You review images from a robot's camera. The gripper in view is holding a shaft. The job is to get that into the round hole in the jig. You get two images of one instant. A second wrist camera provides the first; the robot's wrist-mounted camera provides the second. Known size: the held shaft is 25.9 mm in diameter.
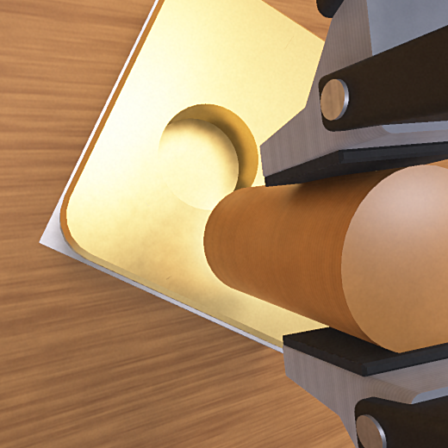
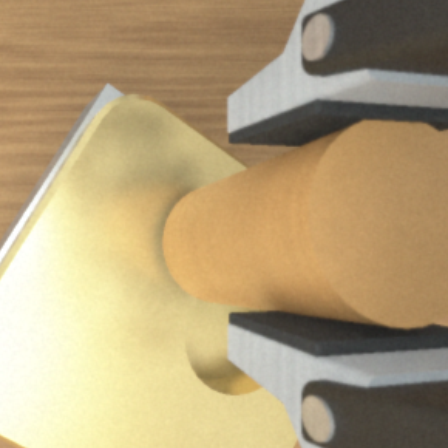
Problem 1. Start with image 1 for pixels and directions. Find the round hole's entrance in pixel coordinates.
(209, 156)
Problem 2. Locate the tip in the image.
(252, 240)
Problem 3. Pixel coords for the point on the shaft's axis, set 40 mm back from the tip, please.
(370, 254)
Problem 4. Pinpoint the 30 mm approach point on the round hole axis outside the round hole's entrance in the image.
(266, 121)
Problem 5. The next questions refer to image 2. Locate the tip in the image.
(218, 243)
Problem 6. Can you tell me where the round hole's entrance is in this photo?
(238, 337)
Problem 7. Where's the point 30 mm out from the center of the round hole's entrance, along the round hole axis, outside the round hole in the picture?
(326, 375)
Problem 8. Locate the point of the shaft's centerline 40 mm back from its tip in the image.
(345, 227)
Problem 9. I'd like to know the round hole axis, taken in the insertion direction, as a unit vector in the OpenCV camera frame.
[-0.23, 0.00, 0.97]
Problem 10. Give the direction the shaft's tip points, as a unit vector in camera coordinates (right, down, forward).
[-0.21, 0.09, 0.97]
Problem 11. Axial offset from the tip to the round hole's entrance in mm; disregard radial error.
4.0 mm
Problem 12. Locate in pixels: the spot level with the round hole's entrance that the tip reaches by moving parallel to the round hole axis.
(210, 243)
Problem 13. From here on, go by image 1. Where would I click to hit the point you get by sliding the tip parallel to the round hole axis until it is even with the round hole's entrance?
(245, 240)
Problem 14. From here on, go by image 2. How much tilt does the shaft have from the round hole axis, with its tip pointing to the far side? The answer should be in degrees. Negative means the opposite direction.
2
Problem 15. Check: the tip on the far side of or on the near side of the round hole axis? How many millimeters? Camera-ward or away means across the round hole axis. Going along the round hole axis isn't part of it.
near side, 12.5 mm
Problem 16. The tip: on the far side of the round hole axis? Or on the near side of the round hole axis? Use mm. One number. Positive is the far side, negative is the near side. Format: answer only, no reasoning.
-12.5
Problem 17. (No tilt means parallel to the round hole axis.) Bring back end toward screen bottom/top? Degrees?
Toward screen bottom, 5°
